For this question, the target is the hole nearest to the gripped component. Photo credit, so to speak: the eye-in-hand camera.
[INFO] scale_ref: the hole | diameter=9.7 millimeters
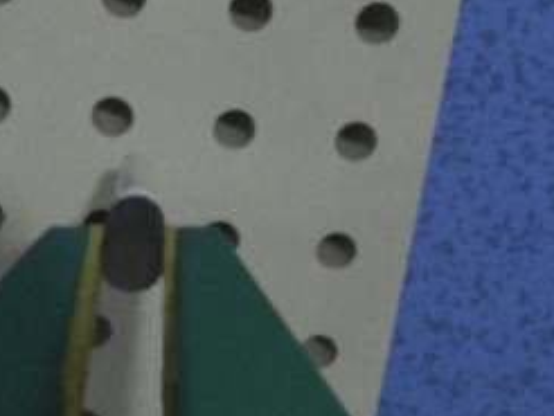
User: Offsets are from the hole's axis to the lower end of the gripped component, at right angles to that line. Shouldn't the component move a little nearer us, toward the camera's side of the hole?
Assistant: Yes
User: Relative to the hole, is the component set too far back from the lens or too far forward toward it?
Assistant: Too far back from the lens, 2 mm.
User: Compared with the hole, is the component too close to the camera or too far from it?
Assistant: Too far
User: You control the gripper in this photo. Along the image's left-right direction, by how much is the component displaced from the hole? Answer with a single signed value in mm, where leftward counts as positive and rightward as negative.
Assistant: -7 mm
